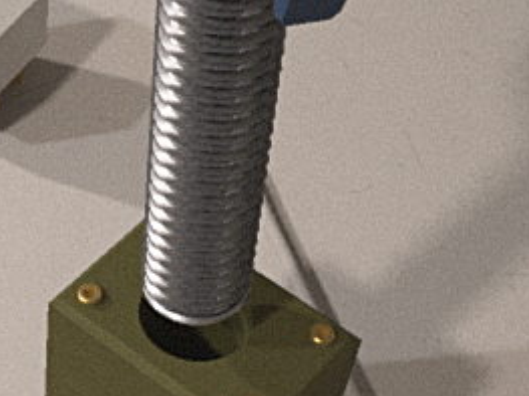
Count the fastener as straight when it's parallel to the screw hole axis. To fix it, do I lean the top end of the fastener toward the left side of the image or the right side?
Right side
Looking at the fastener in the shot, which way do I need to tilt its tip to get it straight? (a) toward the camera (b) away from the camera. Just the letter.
b
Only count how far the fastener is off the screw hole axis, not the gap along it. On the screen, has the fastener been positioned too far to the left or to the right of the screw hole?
It has been positioned too far to the left.
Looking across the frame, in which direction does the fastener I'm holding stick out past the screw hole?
To the left.
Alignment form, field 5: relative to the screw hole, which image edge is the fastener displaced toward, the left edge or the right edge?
Left edge
